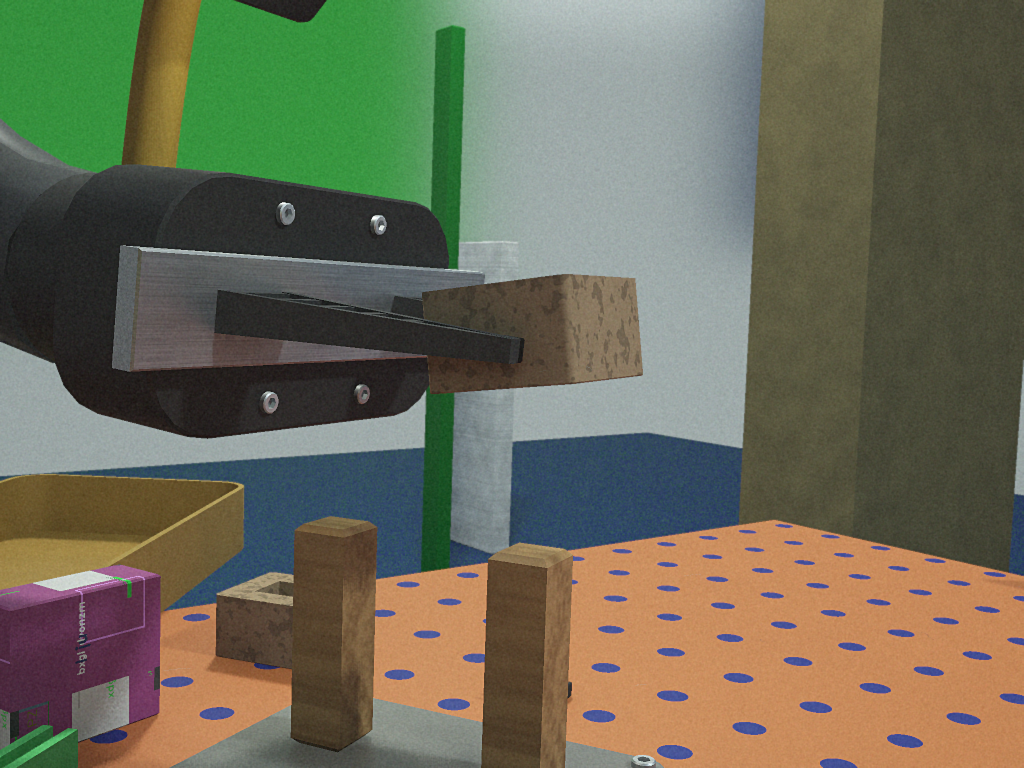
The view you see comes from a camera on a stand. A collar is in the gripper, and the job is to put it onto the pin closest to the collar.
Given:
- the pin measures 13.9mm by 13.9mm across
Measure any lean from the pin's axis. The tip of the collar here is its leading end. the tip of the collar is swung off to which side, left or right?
right

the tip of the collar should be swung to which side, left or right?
left

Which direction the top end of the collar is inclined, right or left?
It is inclined to the left.

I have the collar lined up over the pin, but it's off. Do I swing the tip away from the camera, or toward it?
Away from the camera.

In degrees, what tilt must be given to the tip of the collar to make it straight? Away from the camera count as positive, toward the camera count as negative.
+3°

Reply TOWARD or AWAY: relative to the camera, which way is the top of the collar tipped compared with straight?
AWAY
